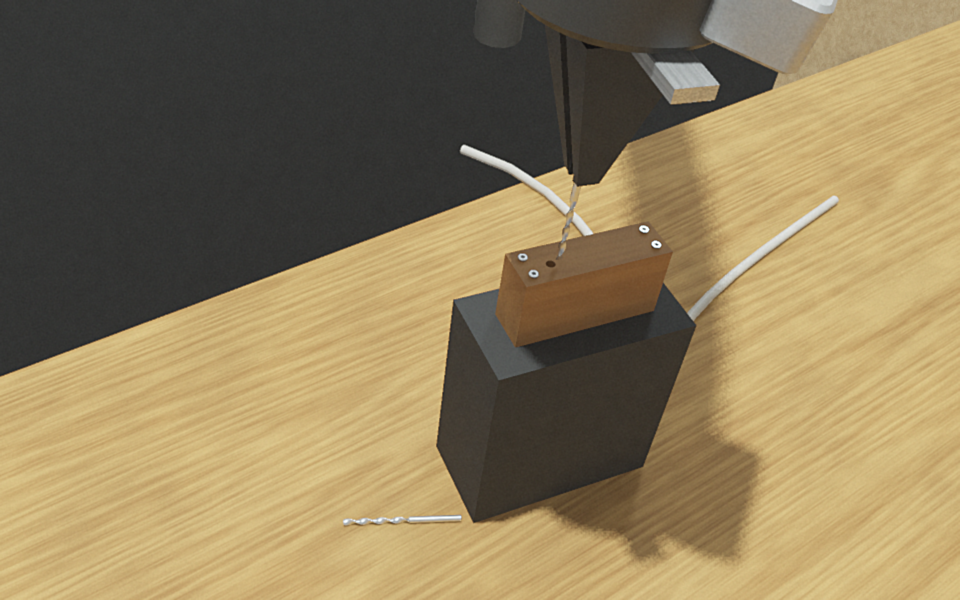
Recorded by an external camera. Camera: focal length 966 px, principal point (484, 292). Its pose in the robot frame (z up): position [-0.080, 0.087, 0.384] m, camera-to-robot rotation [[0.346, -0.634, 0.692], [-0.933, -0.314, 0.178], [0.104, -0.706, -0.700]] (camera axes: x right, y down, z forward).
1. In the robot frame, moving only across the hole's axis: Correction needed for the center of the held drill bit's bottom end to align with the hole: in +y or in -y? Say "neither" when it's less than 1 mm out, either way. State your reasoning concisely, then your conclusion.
Move right ≈ -2.8 mm, along [0.16, -0.99, 0.00]
Move away from the camera ≈ -1.4 mm, along [0.99, 0.16, 0.00]
y: -2.8 × -0.99 + -1.4 × 0.16 = 2.5 mm
Final answer: +y
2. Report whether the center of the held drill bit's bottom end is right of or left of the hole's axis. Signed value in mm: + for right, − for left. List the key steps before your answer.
Lower end at (558, 258), hole at (550, 264)
Gap along the axis ≈ 2.6 mm
Pushed straight in, it lands at (557, 263)
Its miss has a component of 6.8 px right
Scale that way ≈ 2.46 px/mm
Offset = 6.8 / 2.46 = 2.8 mm
Final answer: +2.8
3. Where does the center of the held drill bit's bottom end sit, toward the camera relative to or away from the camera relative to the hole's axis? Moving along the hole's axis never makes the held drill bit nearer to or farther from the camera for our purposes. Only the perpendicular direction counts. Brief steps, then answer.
Lower end at (558, 258), hole at (550, 264)
Gap along the axis ≈ 2.6 mm
Pushed straight in, it lands at (557, 263)
Its miss has a component of 2.3 px away from the camera
Scale that way ≈ 1.64 px/mm
Offset = 2.3 / 1.64 = 1.4 mm
Final answer: Away
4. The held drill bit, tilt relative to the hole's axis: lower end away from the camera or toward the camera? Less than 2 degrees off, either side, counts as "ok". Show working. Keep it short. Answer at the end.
If it were straight, the held drill bit would be seen about 48° from end-on
It's seen about 49° from end-on
Its rear end leans 49 - 48 = 1° away from the camera, so its lower end points toward the camera
Final answer: ok
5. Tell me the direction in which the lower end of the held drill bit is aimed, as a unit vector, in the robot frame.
[-0.01, 0.02, -1.00]
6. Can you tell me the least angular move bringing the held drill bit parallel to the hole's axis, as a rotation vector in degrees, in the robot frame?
[-1, -1, 0]
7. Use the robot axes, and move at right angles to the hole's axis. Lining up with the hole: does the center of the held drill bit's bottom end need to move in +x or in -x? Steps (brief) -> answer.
Move right ≈ -2.8 mm, along [0.16, -0.99, 0.00]
Move away from the camera ≈ -1.4 mm, along [0.99, 0.16, 0.00]
x: -2.8 × 0.16 + -1.4 × 0.99 = -1.8 mm
Final answer: -x
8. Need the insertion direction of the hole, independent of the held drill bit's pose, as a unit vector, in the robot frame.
[0.00, 0.00, -1.00]
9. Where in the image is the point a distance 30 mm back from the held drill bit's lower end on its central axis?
(573, 201)
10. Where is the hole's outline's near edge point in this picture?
(549, 267)
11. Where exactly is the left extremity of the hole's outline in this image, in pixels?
(545, 262)
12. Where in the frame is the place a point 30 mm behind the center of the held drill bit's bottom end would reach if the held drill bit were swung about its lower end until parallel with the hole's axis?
(571, 201)
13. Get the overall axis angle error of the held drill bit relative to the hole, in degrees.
1 degree
